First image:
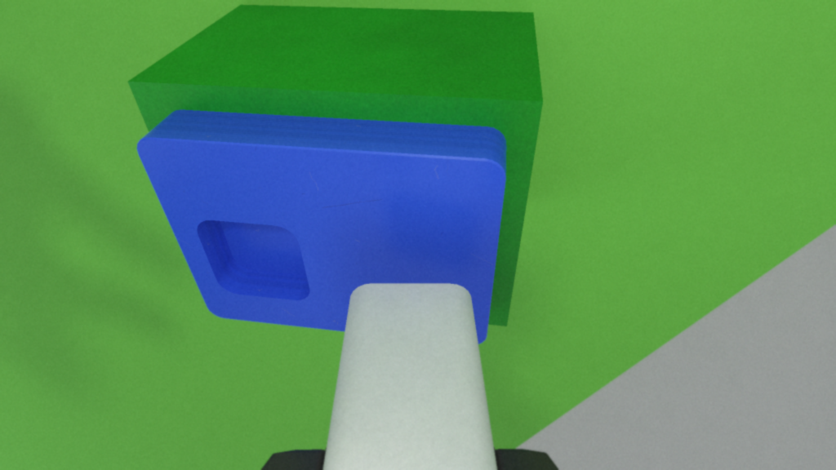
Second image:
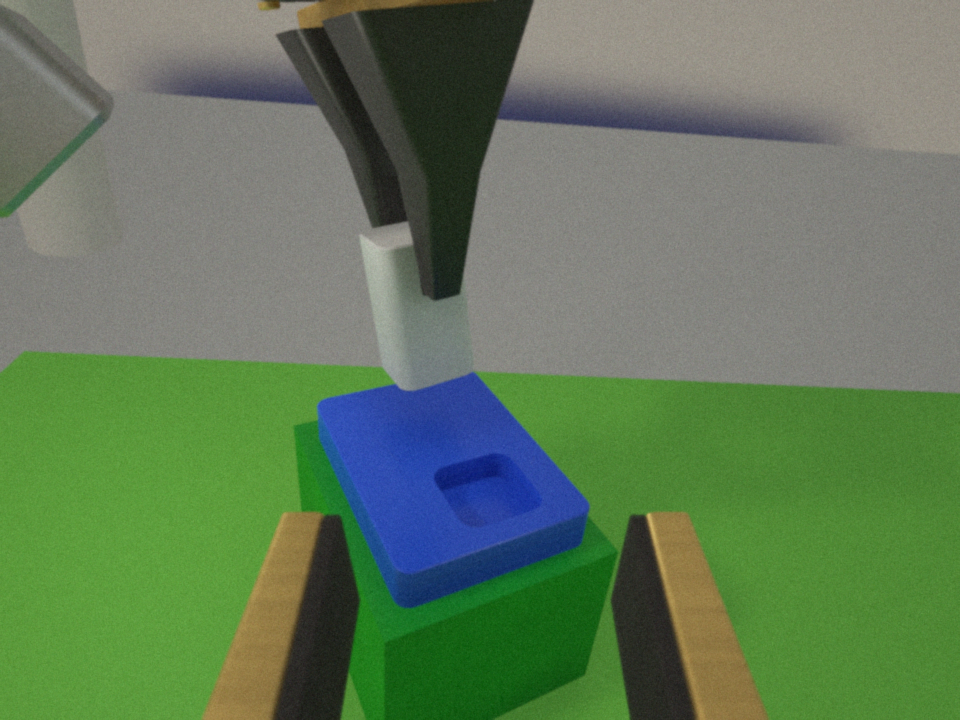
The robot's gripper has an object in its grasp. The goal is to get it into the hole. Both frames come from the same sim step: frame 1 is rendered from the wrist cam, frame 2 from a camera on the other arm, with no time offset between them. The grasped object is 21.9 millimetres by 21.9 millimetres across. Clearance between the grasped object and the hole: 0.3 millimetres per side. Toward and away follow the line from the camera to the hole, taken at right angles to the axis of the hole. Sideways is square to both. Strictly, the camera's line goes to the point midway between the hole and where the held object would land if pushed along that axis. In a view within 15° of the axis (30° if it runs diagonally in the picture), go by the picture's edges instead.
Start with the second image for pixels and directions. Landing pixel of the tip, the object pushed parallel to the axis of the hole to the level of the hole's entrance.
(426, 407)
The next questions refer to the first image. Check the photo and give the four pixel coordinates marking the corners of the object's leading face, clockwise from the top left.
(351, 283), (470, 284), (462, 364), (358, 364)
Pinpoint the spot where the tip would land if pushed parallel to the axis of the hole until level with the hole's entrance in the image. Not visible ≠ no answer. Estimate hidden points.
(421, 275)
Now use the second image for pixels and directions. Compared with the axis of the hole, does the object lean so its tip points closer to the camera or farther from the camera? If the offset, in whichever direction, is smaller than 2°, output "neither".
closer
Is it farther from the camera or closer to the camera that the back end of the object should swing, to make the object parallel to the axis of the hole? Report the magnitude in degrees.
5° closer
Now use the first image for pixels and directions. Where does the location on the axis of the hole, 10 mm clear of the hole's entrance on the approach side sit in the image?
(236, 296)
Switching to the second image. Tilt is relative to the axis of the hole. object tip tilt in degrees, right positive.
10
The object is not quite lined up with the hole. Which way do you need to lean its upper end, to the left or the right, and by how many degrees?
To the right, 10°
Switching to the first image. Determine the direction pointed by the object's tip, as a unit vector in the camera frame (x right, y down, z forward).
[-0.01, -0.56, 0.83]
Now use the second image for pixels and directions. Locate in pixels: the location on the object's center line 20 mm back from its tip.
(418, 302)
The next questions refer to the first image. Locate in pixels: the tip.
(410, 326)
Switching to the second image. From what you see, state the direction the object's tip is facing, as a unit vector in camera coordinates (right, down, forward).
[0.09, 0.89, 0.44]
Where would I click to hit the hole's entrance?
(487, 487)
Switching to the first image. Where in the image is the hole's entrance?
(255, 262)
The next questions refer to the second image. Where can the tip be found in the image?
(427, 368)
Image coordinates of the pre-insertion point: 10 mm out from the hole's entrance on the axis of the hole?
(490, 457)
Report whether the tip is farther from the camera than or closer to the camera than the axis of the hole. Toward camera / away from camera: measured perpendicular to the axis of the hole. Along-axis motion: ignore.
farther
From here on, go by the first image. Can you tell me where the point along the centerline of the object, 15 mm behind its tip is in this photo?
(410, 392)
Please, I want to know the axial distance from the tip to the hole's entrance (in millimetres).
14
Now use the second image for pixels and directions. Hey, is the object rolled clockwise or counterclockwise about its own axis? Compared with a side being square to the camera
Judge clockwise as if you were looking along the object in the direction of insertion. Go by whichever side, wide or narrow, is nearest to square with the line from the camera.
counterclockwise
